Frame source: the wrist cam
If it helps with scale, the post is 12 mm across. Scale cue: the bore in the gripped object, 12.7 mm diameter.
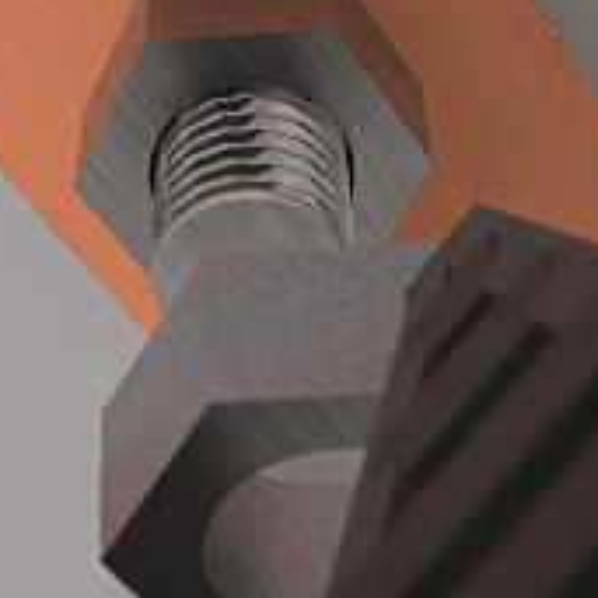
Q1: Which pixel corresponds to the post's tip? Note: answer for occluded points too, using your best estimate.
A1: (252, 280)
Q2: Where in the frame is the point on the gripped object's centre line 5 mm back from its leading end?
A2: (333, 467)
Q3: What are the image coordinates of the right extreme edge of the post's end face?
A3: (352, 278)
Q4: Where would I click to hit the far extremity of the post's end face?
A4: (254, 362)
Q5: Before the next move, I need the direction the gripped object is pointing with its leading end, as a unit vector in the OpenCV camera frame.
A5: [-0.04, -0.69, 0.72]
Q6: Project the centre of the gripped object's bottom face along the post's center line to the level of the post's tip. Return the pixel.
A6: (317, 220)
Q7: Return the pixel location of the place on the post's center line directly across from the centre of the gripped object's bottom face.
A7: (251, 458)
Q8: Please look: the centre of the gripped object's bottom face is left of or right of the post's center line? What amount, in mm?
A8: 3.8 mm right
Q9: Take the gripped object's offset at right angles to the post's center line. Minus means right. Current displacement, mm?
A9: -3.8 mm
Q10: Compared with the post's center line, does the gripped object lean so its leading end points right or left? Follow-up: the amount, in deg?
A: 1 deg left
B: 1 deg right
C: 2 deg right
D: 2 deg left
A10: D
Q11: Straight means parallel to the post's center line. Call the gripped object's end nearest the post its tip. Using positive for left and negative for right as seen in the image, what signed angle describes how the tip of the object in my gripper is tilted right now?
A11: 2°
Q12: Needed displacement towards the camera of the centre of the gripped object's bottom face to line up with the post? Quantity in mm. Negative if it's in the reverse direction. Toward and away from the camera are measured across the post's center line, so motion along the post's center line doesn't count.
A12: -3.9
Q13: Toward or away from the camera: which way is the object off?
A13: Toward the camera
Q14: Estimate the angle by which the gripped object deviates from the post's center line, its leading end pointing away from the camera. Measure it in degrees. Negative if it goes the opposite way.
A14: -6
